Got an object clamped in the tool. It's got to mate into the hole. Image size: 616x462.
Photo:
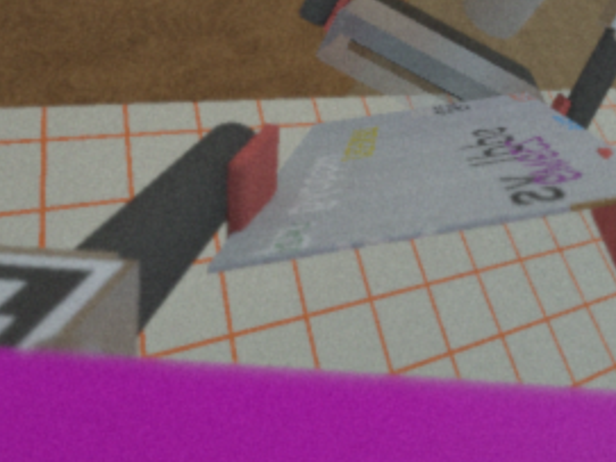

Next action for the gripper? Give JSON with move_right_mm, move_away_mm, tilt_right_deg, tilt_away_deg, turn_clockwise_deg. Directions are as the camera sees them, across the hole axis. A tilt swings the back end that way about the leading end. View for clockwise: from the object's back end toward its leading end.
{"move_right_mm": 3.4, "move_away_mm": -1.0, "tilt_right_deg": -4, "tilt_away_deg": 9, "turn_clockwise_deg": 36}
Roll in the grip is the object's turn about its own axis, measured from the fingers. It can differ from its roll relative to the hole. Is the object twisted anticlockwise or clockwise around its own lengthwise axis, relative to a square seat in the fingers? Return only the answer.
Anticlockwise
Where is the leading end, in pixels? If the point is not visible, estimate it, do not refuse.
[422, 109]
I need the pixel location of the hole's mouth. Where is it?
[437, 91]
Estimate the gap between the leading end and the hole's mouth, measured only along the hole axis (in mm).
14 mm
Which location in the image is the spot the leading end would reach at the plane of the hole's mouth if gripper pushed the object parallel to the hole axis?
[425, 93]
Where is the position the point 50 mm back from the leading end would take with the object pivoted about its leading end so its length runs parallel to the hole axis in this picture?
[406, 198]
